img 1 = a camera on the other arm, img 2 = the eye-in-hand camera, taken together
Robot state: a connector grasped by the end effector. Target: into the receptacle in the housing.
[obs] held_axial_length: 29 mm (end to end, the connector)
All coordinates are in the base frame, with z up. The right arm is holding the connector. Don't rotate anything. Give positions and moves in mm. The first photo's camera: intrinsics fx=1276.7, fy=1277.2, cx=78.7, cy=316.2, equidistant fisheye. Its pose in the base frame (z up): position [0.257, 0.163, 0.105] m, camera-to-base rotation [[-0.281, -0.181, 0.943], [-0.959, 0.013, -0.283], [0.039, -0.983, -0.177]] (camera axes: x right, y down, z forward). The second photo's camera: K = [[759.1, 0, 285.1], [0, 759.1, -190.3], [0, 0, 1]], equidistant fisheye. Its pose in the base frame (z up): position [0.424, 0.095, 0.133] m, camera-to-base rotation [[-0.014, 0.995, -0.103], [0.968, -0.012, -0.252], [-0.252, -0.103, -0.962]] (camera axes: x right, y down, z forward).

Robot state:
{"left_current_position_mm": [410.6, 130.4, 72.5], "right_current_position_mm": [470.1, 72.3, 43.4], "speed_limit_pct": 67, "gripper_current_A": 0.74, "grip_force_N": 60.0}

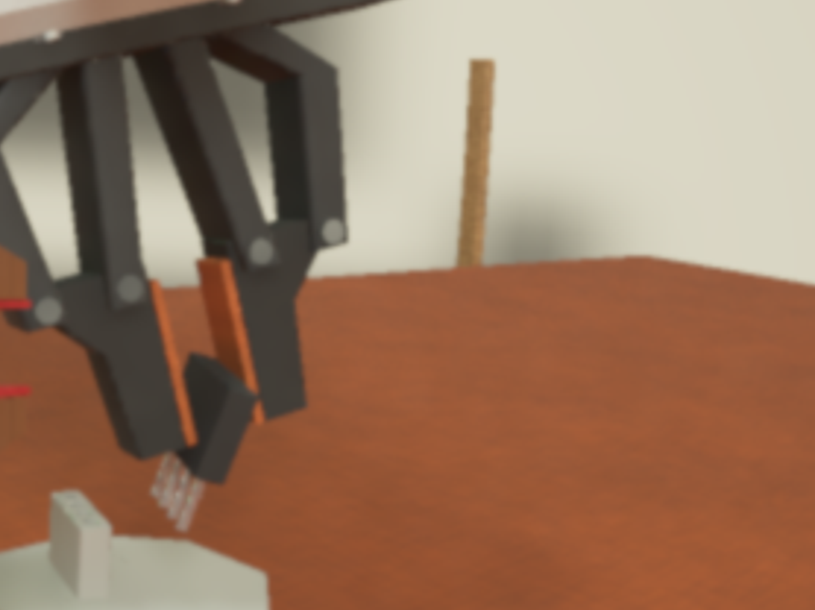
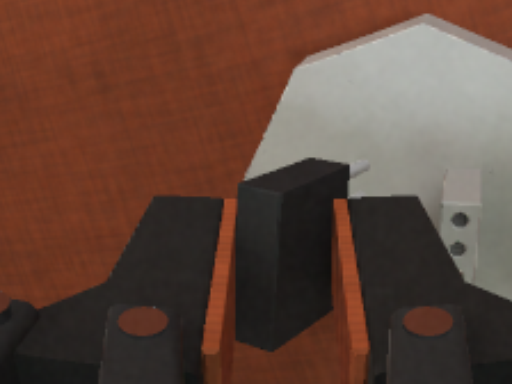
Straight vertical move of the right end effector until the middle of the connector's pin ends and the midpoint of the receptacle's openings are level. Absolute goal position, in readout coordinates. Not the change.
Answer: [470.1, 72.3, 42.1]

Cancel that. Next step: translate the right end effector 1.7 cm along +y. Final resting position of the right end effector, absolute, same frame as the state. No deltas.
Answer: [470.1, 89.3, 43.4]
